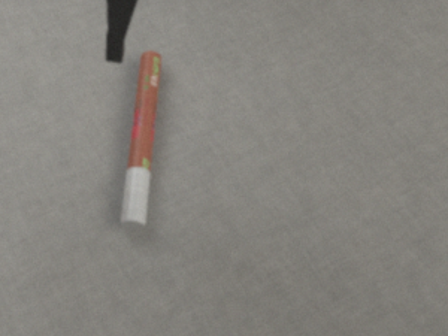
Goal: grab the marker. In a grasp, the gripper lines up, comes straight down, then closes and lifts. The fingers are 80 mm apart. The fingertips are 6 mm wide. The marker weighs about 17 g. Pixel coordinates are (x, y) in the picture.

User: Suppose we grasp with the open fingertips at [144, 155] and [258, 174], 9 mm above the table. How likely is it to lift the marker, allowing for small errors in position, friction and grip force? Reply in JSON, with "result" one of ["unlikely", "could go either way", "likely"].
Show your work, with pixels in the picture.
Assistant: Way in: a finger hits the marker at [140, 154].
Answer: {"result": "unlikely"}
